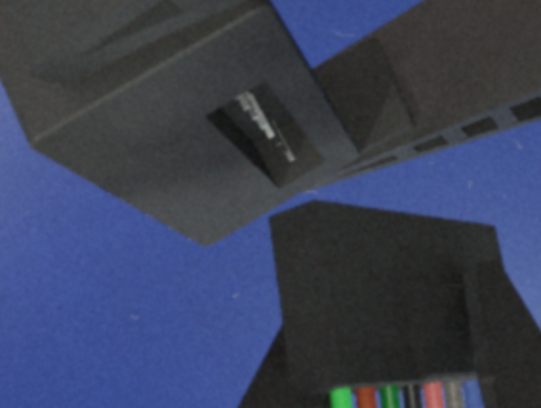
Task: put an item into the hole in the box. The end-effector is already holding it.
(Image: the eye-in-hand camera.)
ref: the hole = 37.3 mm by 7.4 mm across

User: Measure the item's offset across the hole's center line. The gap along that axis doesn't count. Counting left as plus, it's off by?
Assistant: -7.7 mm

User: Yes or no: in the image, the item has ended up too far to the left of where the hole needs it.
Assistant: No

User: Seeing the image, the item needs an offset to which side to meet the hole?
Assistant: The left

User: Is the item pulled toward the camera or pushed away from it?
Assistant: pushed

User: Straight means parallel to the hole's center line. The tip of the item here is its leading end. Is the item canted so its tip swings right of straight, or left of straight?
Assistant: Right

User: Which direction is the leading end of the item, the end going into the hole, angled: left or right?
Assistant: right

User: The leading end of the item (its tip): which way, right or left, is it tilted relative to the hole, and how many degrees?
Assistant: Right, 19.8°
